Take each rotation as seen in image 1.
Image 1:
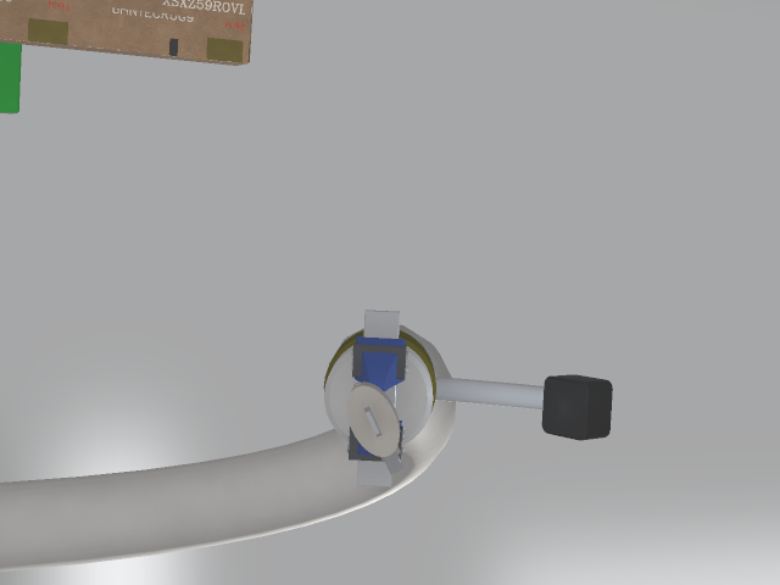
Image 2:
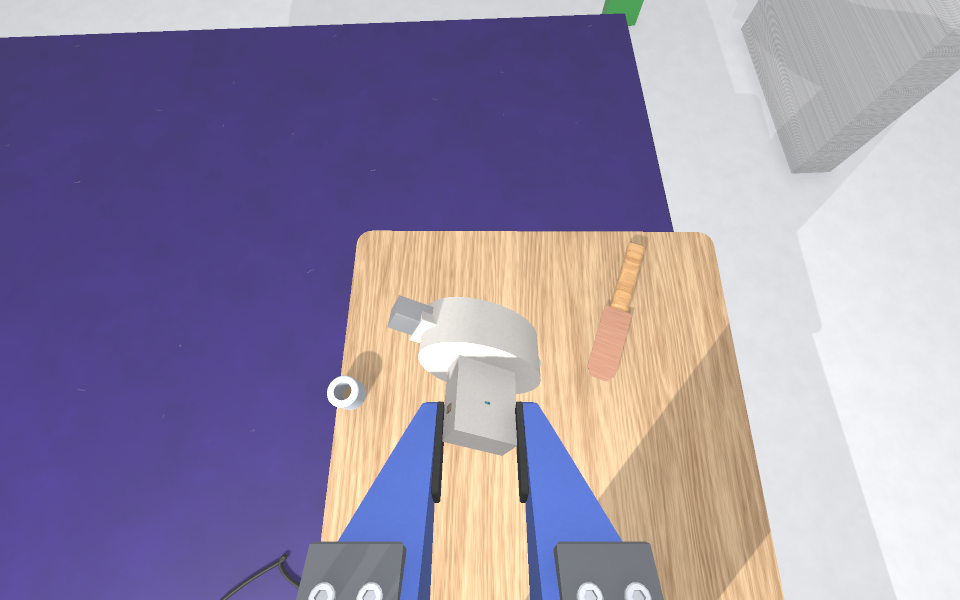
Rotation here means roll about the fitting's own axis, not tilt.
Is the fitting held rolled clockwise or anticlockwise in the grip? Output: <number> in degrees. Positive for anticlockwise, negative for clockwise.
28
